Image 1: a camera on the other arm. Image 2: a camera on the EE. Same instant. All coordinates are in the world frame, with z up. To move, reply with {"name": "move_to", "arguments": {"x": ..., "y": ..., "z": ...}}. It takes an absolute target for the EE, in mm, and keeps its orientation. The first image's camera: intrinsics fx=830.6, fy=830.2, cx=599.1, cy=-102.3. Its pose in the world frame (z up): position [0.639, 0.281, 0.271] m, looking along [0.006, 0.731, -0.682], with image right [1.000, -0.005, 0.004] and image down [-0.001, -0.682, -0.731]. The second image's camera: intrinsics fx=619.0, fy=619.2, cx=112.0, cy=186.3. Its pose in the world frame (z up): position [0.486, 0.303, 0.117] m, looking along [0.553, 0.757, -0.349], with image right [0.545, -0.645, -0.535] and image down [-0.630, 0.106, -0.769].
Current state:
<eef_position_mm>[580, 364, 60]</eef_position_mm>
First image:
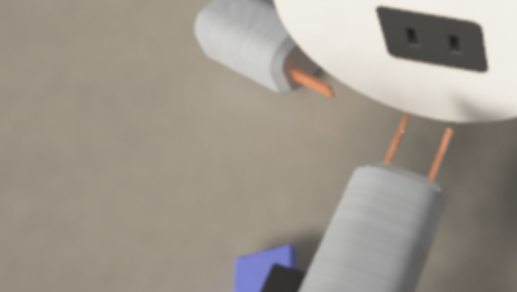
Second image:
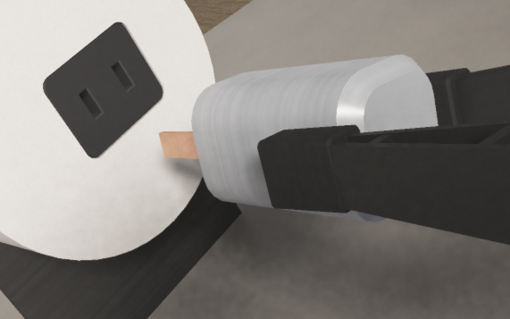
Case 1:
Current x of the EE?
580 mm
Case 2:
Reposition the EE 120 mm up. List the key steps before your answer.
Now at [580, 364, 60]
Move by [0, 0, 120]
x: 580 + 0 = 580
y: 364 + 0 = 364
z: 60 + 120 = 180
Answer: {"name": "move_to", "arguments": {"x": 580, "y": 364, "z": 180}}
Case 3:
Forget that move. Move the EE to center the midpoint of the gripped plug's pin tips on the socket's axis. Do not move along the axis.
{"name": "move_to", "arguments": {"x": 578, "y": 364, "z": 78}}
